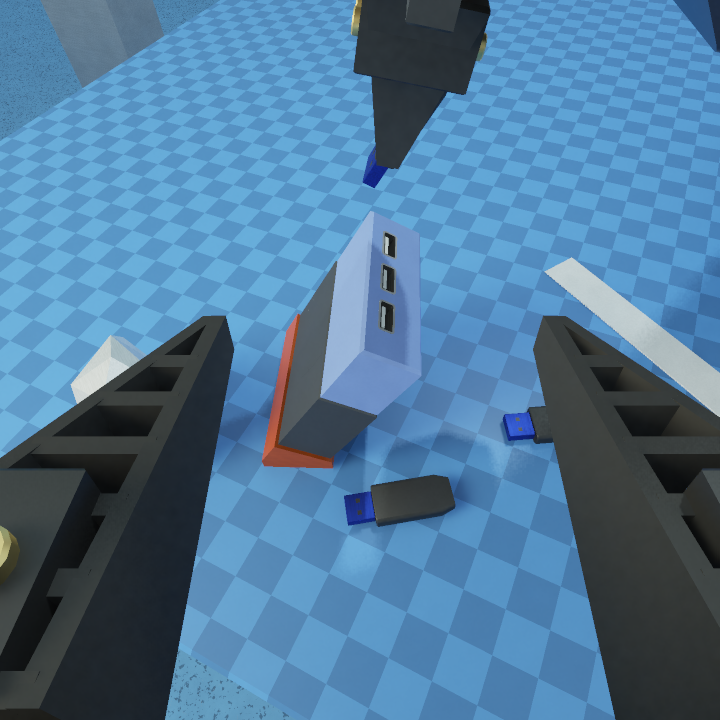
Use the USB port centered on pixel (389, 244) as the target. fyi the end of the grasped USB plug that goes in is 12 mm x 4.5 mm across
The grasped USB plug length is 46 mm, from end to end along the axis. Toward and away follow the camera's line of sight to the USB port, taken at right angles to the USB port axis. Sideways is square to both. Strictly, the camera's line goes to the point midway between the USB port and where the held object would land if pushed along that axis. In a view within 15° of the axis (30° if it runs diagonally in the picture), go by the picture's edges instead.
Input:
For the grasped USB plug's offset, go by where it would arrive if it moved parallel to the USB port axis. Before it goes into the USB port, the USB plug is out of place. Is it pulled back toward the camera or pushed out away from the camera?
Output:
Pulled back
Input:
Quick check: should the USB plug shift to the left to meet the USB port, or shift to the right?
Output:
It should shift to the right.
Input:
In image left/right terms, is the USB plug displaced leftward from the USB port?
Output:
Yes
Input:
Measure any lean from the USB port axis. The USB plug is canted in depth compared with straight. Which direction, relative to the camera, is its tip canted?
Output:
Away from the camera
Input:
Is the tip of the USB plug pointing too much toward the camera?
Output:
No
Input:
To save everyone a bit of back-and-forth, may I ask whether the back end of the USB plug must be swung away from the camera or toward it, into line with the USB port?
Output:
Away
